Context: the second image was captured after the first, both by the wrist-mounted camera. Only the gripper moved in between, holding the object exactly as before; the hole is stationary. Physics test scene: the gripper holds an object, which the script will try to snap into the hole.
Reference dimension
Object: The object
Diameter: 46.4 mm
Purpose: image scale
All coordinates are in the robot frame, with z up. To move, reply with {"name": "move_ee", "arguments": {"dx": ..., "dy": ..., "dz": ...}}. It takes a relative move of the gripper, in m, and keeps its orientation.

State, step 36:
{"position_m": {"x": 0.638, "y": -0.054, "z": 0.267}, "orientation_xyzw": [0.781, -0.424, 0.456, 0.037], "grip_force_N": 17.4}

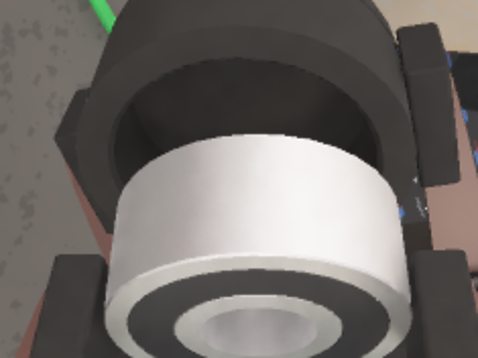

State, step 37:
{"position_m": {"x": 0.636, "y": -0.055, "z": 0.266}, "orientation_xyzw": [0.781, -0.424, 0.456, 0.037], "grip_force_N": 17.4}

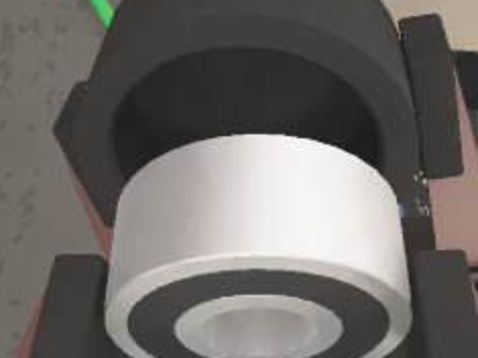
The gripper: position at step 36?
{"x": 0.638, "y": -0.054, "z": 0.267}

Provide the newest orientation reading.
[0.781, -0.424, 0.456, 0.037]
